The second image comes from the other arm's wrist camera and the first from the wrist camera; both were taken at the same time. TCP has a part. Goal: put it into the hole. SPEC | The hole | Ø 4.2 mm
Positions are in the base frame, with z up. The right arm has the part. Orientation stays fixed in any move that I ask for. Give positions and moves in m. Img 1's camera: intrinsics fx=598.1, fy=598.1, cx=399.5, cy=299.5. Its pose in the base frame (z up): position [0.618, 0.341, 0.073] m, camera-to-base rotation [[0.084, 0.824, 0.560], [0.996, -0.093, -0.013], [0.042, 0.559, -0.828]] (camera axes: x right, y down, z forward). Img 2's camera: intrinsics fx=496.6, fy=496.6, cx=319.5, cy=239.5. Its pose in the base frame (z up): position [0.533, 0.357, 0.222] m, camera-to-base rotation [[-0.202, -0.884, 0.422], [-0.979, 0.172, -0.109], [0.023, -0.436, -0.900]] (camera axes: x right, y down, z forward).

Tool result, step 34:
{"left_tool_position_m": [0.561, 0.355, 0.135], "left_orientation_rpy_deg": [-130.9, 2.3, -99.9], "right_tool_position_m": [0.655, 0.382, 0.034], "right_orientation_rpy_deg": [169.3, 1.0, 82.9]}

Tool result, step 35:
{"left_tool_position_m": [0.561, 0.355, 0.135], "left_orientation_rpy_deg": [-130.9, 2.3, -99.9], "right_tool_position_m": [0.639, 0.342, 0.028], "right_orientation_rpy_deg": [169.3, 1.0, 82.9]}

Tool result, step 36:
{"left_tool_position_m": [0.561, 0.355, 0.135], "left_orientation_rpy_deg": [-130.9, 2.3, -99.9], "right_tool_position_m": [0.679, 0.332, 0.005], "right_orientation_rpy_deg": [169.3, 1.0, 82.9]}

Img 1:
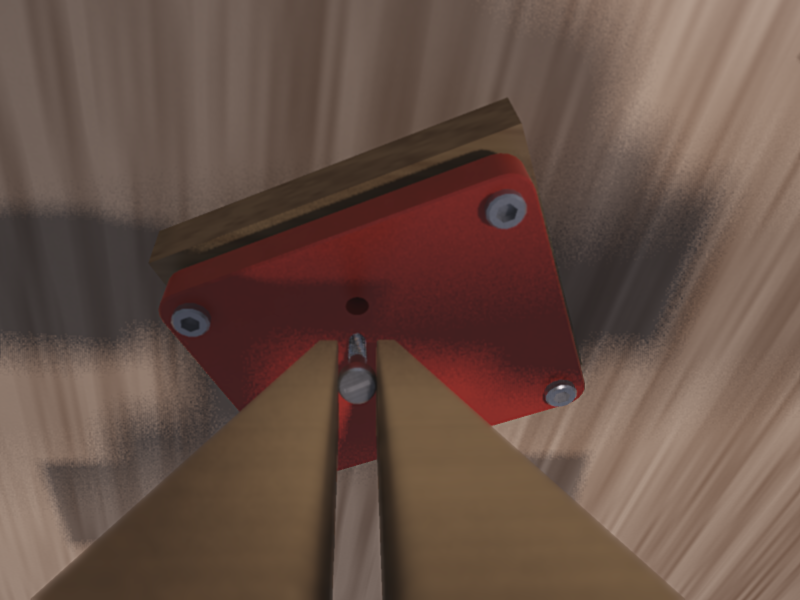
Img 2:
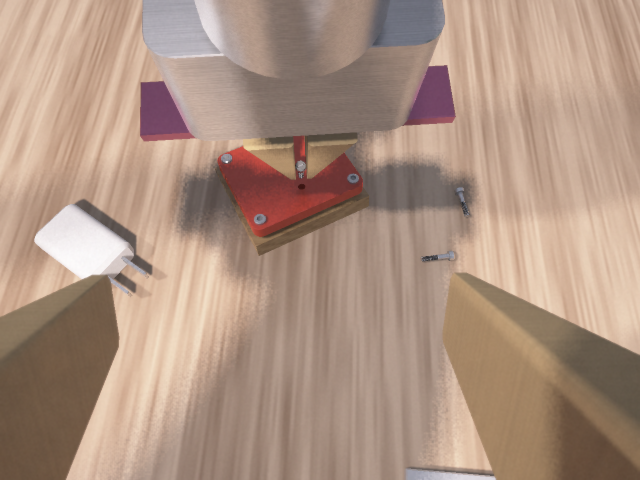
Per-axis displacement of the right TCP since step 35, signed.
[0.040, -0.010, -0.023]

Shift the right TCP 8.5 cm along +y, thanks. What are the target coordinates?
[0.679, 0.417, 0.005]

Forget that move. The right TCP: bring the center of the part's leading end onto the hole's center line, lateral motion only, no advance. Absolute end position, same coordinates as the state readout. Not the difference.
[0.676, 0.332, 0.005]
